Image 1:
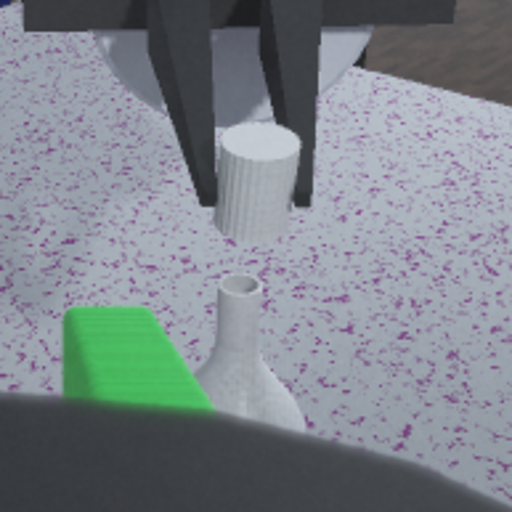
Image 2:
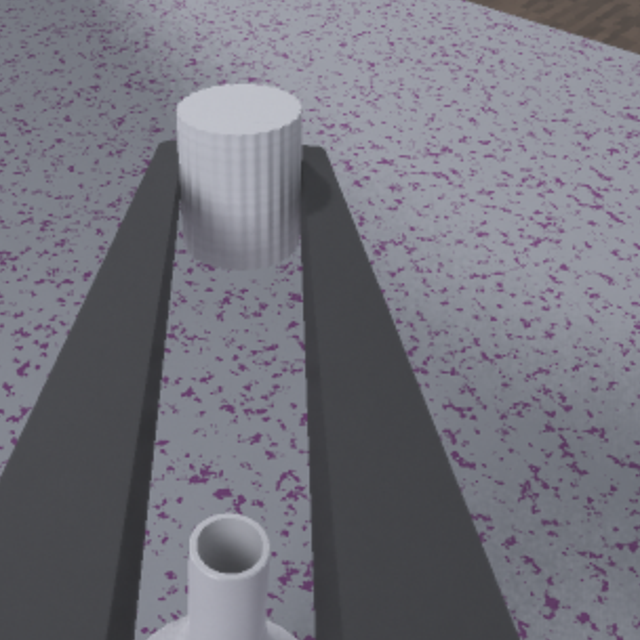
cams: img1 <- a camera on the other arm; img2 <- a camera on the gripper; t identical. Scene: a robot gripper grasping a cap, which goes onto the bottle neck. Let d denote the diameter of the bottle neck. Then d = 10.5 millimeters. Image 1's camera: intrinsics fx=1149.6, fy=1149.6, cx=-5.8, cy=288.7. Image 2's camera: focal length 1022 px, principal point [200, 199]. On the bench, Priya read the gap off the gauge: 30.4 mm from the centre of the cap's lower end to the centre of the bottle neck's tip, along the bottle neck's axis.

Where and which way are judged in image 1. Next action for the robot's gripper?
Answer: Swing the cap's rear end 3° left and 4° to the far side, pivoting on its bottom. Shift the cap 1.6 mm left and 25.1 mm to the far side. Then push it straight on.
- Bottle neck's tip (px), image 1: [239, 284]
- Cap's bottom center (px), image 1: [250, 222]
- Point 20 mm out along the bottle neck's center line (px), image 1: [243, 209]
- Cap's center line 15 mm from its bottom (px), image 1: [258, 158]
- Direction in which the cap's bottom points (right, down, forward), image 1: [0.03, 0.81, 0.59]
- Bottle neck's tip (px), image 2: [229, 545]
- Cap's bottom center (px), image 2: [241, 238]
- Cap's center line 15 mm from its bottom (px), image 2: [239, 136]
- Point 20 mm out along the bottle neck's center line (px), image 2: [233, 435]
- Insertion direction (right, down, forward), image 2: [-0.01, 0.83, 0.55]
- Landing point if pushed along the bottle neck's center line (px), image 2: [235, 404]
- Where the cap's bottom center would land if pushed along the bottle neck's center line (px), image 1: [244, 344]
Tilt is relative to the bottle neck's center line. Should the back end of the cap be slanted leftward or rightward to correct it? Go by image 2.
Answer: It should be slanted rightward.
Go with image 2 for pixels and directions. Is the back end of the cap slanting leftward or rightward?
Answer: It slants leftward.
